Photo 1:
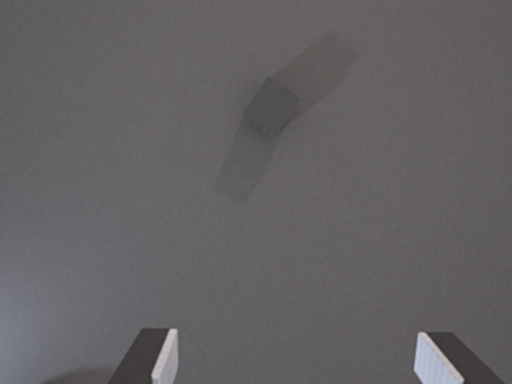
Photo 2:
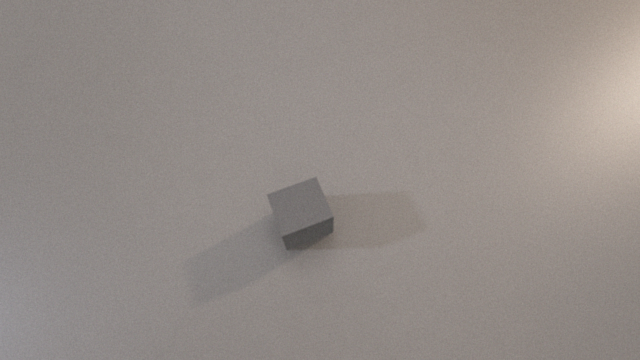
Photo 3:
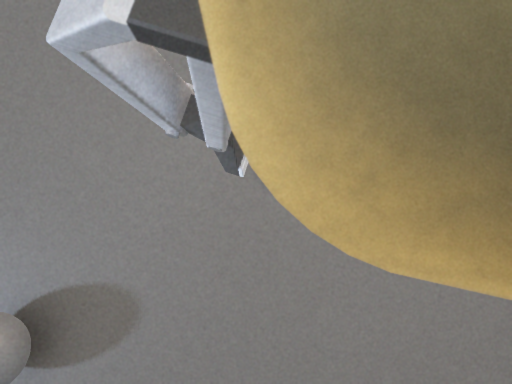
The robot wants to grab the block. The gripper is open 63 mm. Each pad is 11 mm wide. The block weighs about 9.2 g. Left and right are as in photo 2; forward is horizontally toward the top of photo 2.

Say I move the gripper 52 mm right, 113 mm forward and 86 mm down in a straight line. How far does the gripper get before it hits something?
All the way
